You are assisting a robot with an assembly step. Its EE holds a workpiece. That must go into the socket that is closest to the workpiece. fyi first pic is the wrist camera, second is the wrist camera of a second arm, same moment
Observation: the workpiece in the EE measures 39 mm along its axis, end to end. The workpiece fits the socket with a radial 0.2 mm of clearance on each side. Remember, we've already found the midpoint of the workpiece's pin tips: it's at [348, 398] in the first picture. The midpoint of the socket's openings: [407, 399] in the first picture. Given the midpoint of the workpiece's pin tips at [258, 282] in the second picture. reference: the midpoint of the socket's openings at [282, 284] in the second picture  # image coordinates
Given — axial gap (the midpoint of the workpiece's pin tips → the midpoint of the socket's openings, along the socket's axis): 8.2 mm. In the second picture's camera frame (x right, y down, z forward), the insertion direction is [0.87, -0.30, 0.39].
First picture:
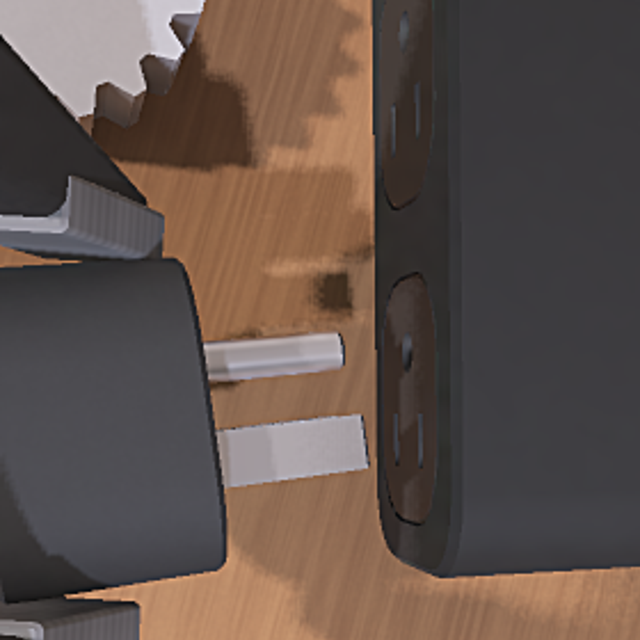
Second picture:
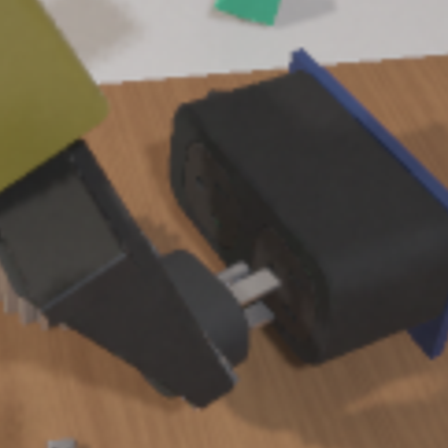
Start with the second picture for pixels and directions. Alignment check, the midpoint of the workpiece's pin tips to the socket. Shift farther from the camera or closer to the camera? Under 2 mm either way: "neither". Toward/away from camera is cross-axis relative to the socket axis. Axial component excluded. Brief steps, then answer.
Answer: The second picture: tip at [258, 282], socket at [282, 284]
The first picture: tip at [348, 398], socket at [407, 399]
Let g be the gap along the axis, d the offset away from the second picture's camera, and s the offset downward in the second picture
s ≈ -2.7 mm
In the second picture it looks 5.7 mm out along the axis: 0.89 g + 0.45 d = 5.7
In the first picture it looks -0.2 mm across the axis (down is positive): -0.59 d + 0.81 s = -0.2
Solving: g = 8.1 mm, d = -3.4 mm
Answer: Farther
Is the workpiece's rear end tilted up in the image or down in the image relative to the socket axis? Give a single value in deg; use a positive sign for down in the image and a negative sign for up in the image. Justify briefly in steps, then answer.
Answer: Tip at [258, 282]
20 mm back along its center line: [199, 310]
If it were straight, that would be at [194, 305]
The difference has a component of 6.2 px down in the image
At about 3.77 px/mm, that's 6.2 / 3.77 = 1.6 mm
Its rear end leans asin(1.6 / 20) = 5° that way, so its tip points up in the image
Answer: 5
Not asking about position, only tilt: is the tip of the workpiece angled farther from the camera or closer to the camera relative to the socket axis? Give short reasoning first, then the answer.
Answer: If it were straight, the workpiece would be seen about 64° from end-on
It's seen about 59° from end-on
Its rear end leans 64 - 59 = 5° closer to the camera, so its tip points farther from the camera
Answer: Farther
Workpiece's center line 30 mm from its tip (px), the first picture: [71, 429]
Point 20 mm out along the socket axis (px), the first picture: [239, 399]
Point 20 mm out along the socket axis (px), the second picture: [220, 307]
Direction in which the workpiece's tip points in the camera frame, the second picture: [0.80, -0.36, 0.47]
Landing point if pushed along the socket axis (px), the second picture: [284, 273]
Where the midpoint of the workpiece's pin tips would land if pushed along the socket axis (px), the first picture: [416, 398]
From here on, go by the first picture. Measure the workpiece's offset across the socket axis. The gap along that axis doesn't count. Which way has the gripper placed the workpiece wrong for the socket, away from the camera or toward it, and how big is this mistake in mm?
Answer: Toward the camera, 4.4 mm.
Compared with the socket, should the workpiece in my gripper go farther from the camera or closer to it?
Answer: It should go farther from the camera.
